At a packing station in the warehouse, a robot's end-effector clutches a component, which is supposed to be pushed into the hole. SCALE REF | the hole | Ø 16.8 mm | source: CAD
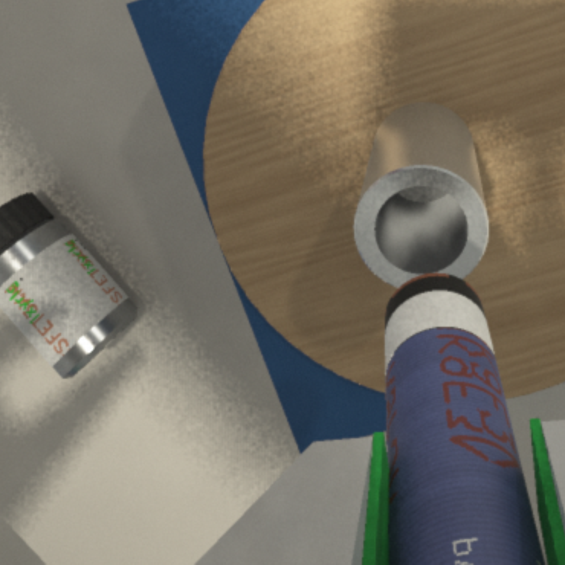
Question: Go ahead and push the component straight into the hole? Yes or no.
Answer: No. Swing the component's rear end 5° left and 4° towards the camera, pivoting on its tip. Shift the component 2.2 mm left and 1.5 mm towards the camera. Then slide it straight in.

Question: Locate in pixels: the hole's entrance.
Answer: (421, 230)

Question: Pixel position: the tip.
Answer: (434, 315)

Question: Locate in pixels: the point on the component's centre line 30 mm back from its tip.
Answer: (460, 518)

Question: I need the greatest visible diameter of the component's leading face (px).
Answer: 99 px

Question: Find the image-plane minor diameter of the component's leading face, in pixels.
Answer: 86 px

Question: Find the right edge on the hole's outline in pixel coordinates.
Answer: (468, 231)

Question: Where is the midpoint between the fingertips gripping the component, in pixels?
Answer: (461, 471)

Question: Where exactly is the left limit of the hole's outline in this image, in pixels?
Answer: (374, 229)

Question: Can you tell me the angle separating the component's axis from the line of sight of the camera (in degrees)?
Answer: 38°

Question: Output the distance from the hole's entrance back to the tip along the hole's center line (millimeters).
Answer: 22.6 mm

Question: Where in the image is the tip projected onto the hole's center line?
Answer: (419, 305)

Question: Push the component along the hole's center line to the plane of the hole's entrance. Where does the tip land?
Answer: (433, 238)
